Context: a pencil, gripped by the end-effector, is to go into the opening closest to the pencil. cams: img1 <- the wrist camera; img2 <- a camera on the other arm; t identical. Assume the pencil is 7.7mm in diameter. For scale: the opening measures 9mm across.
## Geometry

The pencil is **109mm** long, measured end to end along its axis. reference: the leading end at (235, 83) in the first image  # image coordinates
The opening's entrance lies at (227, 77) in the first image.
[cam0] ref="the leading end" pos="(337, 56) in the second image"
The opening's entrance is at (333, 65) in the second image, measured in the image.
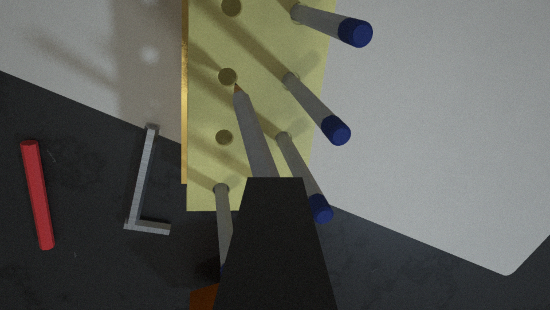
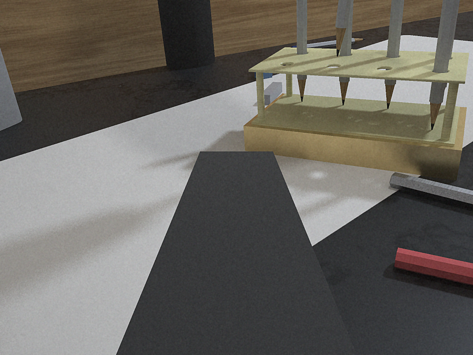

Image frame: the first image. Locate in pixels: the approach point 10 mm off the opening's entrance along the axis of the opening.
(229, 82)
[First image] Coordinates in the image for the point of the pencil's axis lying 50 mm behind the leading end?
(251, 132)
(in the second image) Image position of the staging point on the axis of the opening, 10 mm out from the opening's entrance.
(333, 50)
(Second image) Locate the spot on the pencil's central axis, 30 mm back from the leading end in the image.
(343, 7)
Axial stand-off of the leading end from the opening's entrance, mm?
5.3 mm
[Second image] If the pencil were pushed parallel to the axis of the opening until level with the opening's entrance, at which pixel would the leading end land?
(337, 64)
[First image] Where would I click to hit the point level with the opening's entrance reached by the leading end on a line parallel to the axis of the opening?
(234, 80)
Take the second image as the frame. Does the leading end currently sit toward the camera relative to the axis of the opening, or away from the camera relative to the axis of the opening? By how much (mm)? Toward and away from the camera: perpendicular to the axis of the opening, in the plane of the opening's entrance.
Away, 3.1 mm
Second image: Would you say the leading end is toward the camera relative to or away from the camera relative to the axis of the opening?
Away
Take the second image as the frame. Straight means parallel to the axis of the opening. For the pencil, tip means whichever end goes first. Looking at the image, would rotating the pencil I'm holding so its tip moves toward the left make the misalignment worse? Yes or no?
Yes
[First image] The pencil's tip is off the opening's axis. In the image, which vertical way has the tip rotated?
Up
